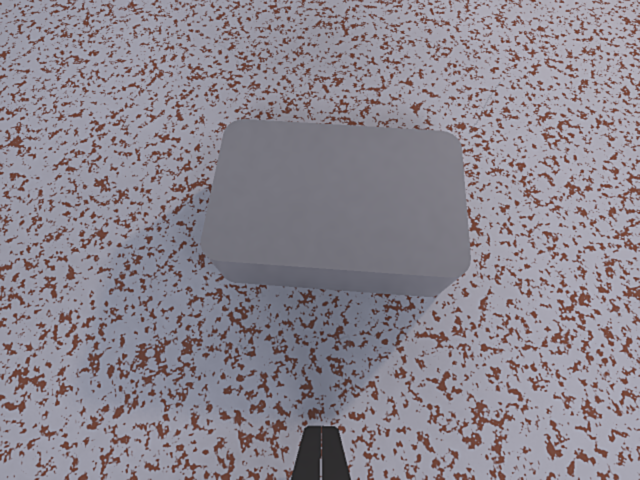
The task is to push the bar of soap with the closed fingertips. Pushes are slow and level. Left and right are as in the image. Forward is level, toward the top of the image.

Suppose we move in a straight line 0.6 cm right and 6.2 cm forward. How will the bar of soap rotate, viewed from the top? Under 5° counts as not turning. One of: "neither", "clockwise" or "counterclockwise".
neither
